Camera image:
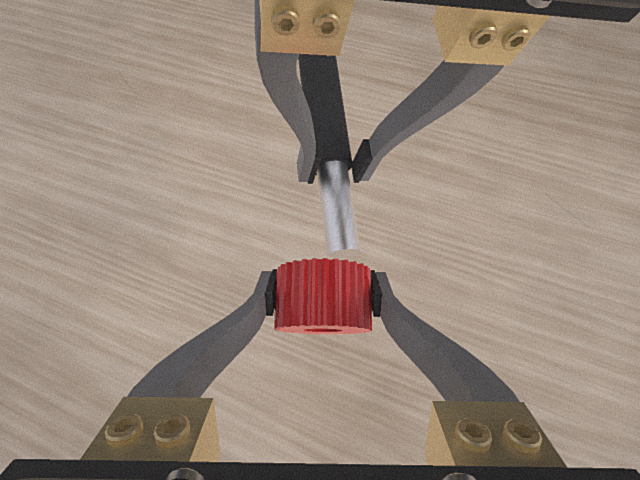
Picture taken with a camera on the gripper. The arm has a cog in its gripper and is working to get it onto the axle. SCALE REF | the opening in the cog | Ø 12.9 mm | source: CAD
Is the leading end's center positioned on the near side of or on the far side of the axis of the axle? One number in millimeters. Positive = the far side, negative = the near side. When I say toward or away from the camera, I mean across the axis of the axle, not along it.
-6.2
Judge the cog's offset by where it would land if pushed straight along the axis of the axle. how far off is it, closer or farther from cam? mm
closer, 6.2 mm
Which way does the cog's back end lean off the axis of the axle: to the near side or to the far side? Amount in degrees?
Near side, 2.7°
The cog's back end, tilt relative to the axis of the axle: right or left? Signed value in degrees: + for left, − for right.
6.9
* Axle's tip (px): [343, 253]
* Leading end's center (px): [323, 270]
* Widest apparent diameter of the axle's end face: 34 px
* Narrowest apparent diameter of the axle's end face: 8 px
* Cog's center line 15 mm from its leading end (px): [323, 314]
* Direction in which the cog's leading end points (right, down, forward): [0.01, -0.95, 0.33]
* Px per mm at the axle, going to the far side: 0.7
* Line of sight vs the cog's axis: 75.8°
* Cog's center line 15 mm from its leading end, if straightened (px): [328, 314]
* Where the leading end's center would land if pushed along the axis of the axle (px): [321, 252]
